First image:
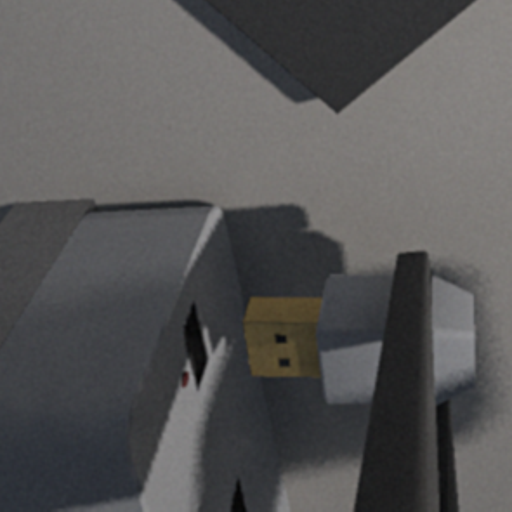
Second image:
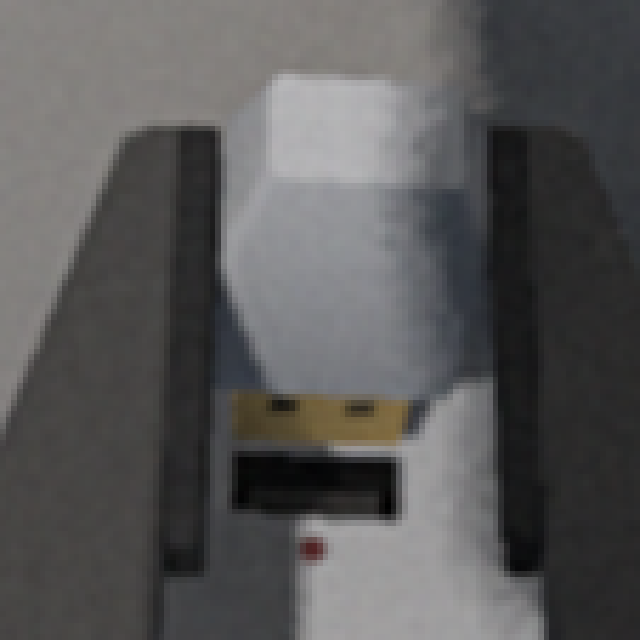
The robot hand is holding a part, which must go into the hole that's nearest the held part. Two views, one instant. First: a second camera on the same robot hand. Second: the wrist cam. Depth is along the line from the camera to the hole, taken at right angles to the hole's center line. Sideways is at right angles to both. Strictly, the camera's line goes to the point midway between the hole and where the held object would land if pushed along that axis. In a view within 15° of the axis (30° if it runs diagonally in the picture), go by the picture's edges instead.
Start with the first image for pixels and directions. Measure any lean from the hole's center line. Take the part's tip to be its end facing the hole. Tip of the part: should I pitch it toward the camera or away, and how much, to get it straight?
Away, 2.0°

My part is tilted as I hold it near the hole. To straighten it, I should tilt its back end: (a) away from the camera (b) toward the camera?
b

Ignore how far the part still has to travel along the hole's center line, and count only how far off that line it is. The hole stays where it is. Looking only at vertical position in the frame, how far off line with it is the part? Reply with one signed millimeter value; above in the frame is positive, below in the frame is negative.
+0.9 mm

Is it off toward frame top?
Yes

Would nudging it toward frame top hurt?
Yes

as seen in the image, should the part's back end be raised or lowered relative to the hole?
it should be raised.

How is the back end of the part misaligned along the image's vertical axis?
Tilted down

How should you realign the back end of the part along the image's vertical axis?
Tilt it up
